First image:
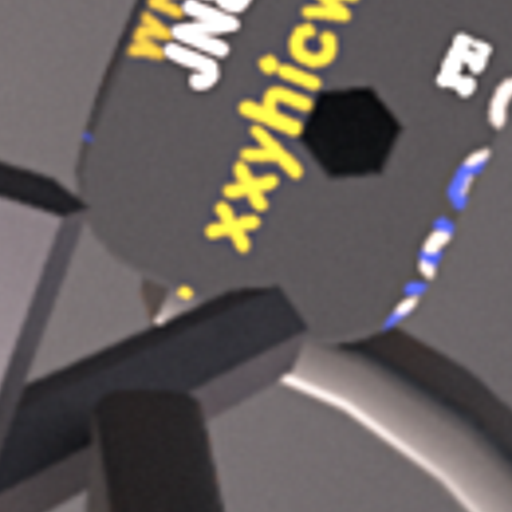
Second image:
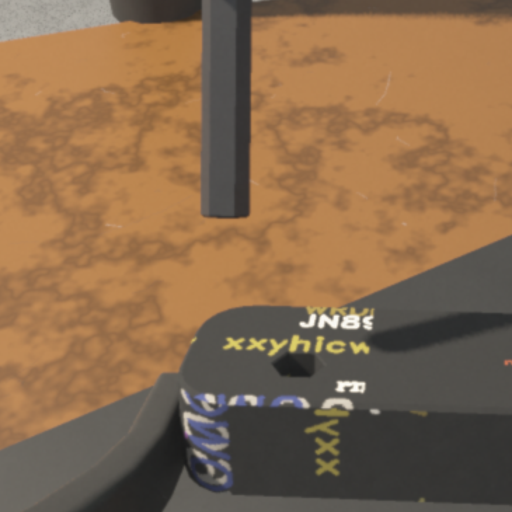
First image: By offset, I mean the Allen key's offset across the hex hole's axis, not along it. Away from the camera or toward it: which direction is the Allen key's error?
Away from the camera.
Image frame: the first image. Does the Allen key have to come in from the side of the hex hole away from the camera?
Yes
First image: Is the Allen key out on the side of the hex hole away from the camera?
Yes
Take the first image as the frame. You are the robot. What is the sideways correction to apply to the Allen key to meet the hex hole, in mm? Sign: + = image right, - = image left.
+6.1 mm
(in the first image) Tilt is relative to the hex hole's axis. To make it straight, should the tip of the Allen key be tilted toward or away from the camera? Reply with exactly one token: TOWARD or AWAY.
TOWARD
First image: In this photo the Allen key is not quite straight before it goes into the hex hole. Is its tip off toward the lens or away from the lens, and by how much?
Away from the lens, 7.6°
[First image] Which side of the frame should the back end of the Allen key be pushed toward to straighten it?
Right
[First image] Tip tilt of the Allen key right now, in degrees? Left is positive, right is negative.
-18.9°
